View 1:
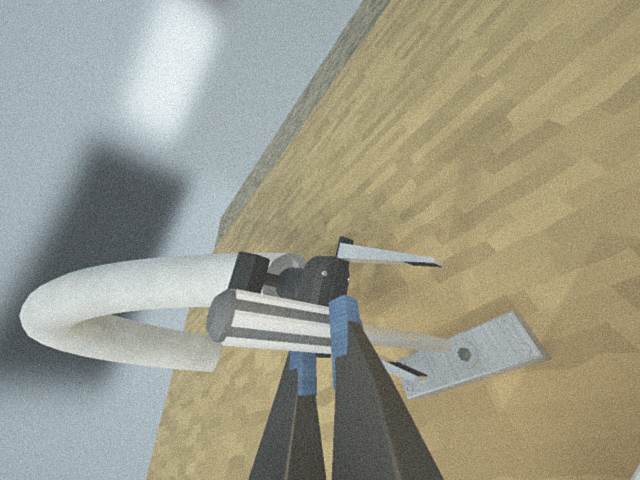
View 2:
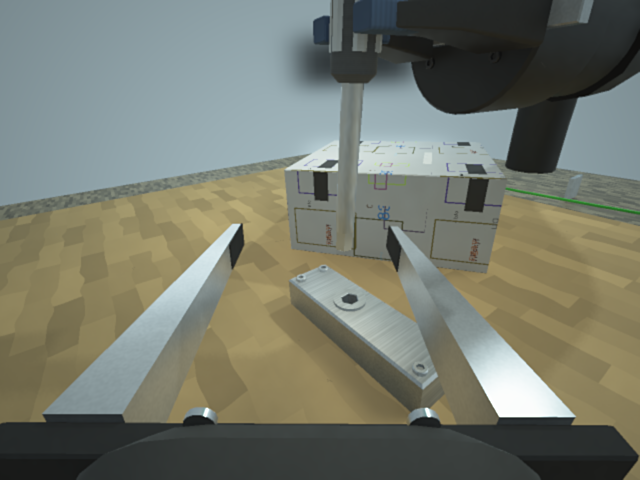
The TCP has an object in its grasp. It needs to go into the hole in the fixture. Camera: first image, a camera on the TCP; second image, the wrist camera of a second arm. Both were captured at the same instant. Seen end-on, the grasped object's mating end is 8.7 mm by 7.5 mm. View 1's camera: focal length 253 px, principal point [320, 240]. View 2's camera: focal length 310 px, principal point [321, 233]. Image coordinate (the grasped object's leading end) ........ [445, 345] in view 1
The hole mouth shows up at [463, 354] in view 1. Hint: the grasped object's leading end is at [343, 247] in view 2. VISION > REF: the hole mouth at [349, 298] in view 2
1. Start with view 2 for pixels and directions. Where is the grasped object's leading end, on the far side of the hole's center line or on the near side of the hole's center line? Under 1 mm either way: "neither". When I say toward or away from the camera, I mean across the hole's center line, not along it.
Far side

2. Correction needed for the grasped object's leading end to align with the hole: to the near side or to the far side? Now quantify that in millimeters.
Near side, 2.3 mm

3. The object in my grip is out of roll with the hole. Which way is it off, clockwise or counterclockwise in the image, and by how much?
Clockwise, by 8.4°.

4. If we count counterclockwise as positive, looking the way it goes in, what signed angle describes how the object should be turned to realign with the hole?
8.4°

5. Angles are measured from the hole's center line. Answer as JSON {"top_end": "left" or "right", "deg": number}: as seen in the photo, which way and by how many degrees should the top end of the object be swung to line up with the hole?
{"top_end": "left", "deg": 3.3}

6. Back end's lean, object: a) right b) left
a

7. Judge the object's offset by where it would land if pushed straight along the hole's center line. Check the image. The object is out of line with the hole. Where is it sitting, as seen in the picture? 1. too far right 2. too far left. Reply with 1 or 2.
2

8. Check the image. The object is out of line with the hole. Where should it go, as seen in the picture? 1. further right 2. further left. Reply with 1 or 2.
1

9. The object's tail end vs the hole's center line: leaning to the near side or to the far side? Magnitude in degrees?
Near side, 2.0°

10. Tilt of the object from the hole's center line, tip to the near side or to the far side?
Far side
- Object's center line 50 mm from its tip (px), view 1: [388, 337]
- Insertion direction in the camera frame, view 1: [0.78, 0.34, 0.52]
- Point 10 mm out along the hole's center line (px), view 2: [349, 282]
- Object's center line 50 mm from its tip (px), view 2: [349, 143]
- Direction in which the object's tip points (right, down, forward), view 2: [-0.02, 0.89, 0.46]
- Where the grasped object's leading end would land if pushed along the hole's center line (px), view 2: [343, 295]
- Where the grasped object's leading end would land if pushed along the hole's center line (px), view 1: [468, 350]
